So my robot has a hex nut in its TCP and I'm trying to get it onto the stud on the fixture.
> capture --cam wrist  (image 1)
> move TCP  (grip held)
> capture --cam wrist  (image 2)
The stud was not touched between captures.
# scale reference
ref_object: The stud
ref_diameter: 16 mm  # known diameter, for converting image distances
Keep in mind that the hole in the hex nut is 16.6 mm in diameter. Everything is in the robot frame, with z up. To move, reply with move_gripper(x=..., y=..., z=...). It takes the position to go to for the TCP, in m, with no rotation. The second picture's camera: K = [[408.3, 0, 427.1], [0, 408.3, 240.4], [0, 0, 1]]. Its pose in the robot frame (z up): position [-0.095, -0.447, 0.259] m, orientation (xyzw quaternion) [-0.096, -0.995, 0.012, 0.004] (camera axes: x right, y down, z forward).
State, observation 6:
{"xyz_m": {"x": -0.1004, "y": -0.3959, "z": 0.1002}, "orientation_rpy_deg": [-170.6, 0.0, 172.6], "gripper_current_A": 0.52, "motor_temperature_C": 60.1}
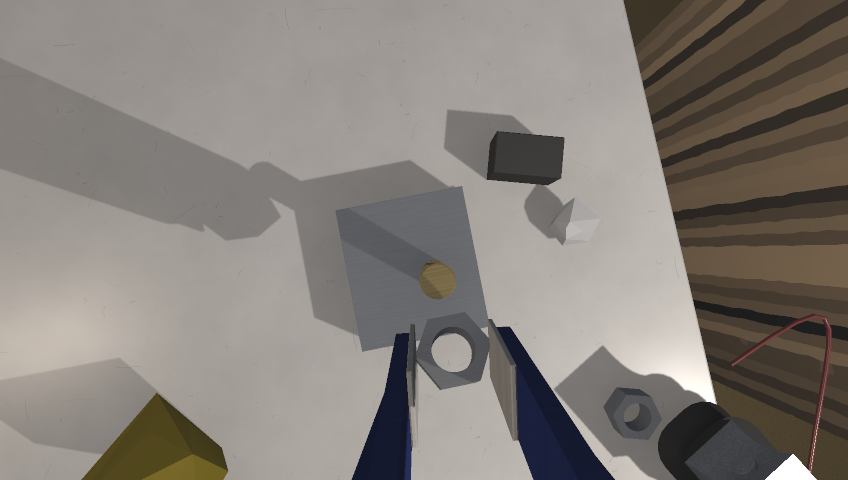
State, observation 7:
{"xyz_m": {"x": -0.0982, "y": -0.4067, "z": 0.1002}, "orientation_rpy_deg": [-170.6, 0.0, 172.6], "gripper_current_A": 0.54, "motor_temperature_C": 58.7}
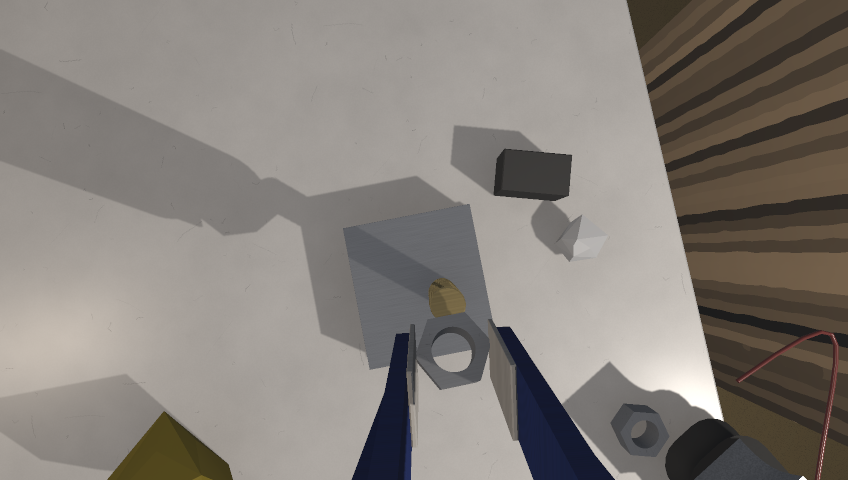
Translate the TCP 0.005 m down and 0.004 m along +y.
move_gripper(x=-0.0982, y=-0.4027, z=0.0952)
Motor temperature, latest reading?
58.7 C
